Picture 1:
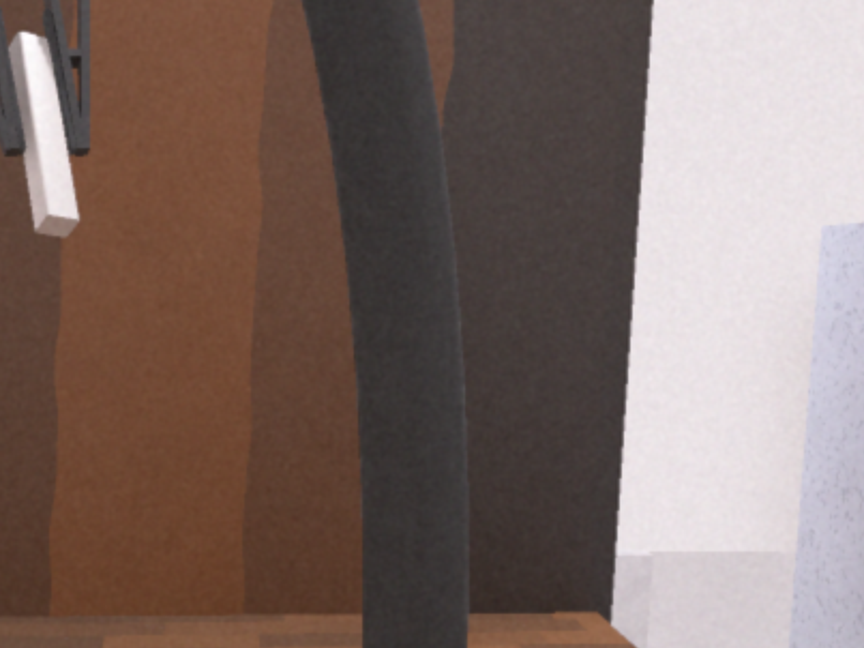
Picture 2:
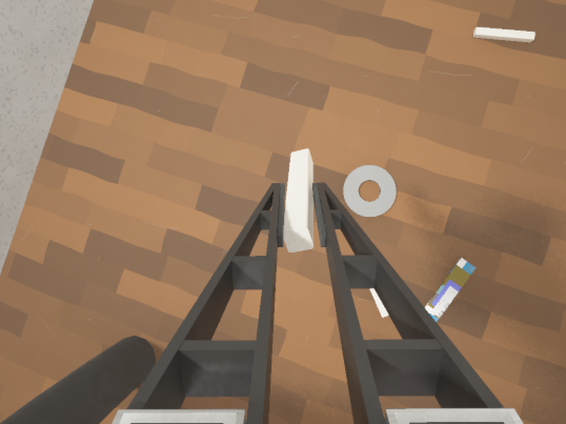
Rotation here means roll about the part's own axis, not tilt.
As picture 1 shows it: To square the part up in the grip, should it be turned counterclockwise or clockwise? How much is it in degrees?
16° counterclockwise

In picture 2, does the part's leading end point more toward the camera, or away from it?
away
